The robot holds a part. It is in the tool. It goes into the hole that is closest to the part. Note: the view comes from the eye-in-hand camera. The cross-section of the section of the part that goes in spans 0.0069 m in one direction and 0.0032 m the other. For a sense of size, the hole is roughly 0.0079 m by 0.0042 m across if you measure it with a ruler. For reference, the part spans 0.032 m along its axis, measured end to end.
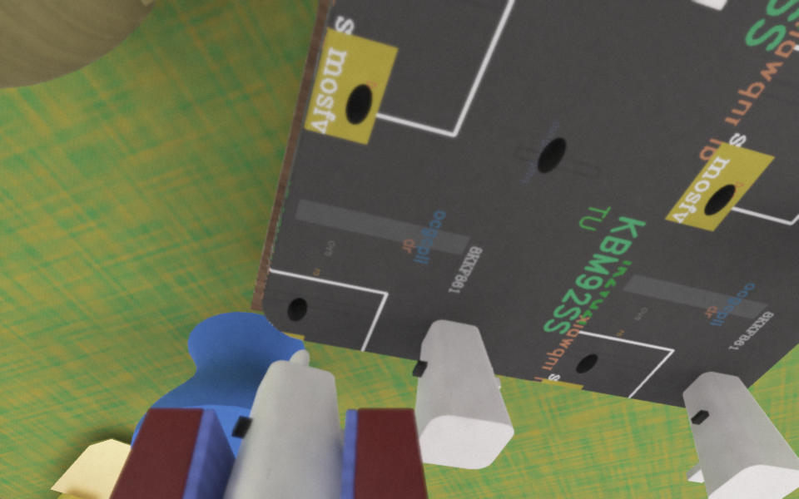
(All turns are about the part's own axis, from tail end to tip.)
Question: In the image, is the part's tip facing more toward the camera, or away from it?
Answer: Away

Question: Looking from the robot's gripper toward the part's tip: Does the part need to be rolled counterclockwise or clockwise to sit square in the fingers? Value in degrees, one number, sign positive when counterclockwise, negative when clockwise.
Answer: 25

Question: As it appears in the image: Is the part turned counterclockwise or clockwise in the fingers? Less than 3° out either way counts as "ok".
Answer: Clockwise
